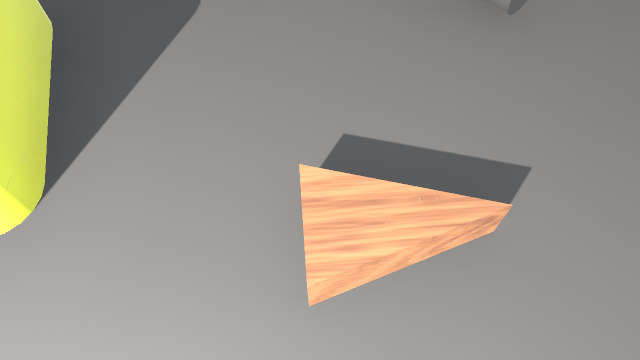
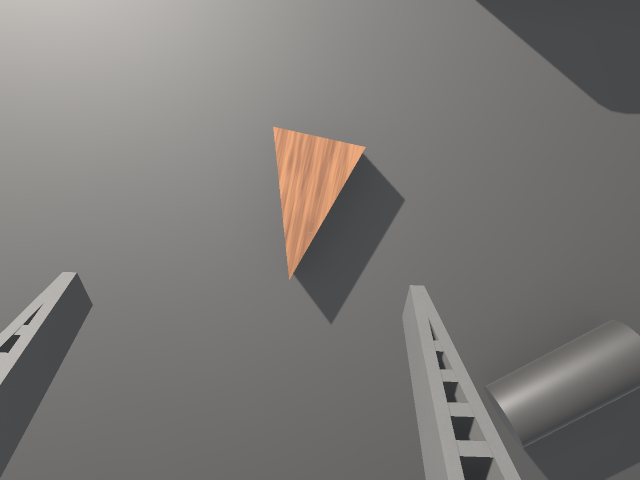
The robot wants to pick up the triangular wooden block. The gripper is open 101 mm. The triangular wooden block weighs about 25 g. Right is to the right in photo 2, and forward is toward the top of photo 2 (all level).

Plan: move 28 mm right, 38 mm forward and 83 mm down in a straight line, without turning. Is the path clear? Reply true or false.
true
